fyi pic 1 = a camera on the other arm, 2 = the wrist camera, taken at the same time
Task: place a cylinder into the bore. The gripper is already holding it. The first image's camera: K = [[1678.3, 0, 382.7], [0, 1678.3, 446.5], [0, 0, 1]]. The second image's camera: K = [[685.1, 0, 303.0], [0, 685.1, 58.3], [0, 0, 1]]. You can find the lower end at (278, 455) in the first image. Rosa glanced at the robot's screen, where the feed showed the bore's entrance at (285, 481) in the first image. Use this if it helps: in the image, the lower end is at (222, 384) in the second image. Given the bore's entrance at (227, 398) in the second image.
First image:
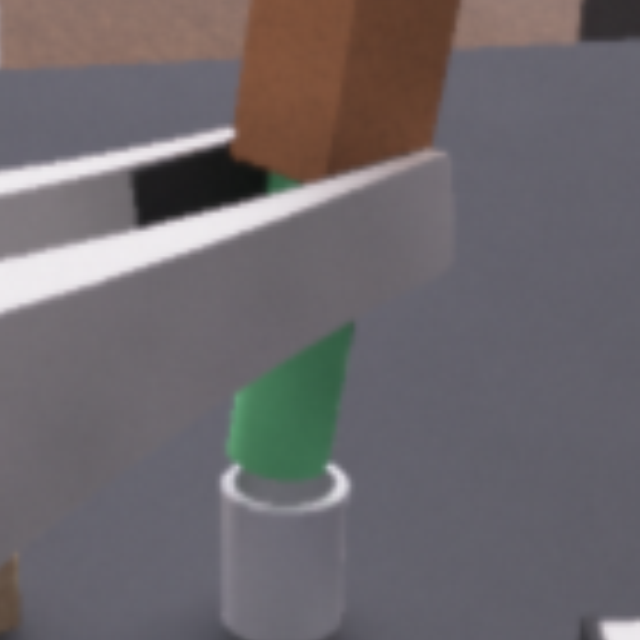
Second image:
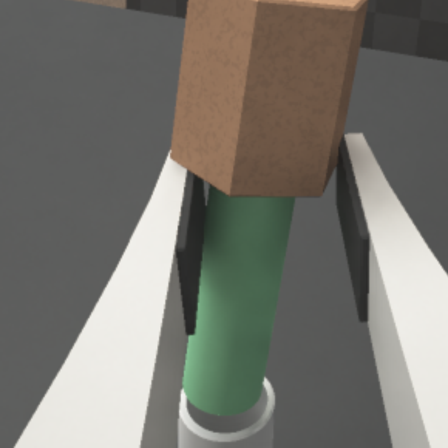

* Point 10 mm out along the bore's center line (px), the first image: (286, 418)
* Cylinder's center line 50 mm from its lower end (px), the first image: (335, 121)
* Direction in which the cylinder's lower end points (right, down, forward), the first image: [-0.18, 0.87, 0.45]
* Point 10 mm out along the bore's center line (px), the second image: (228, 356)
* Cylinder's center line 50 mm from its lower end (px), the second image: (261, 134)
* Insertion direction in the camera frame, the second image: [-0.06, 0.94, 0.34]
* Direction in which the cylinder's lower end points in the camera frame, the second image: [-0.16, 0.95, 0.26]
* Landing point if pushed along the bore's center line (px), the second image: (222, 401)
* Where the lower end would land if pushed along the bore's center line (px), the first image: (278, 480)
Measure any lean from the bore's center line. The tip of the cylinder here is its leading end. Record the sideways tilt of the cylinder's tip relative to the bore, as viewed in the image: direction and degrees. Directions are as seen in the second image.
Left, 6.3°
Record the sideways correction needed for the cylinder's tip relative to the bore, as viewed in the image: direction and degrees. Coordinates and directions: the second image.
Right, 6.3°
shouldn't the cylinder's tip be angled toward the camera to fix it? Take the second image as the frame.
no
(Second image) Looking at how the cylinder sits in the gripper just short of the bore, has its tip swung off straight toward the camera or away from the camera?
Its tip has swung 4.1° toward the camera.
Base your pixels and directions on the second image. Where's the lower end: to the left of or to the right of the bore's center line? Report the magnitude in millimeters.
Left, 0.9 mm
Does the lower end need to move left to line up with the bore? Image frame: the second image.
No
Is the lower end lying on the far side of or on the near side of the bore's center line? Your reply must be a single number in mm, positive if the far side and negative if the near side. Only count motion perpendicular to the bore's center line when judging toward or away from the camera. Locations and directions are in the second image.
-0.6
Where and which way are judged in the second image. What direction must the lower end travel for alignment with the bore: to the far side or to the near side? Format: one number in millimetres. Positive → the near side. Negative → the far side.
-0.6
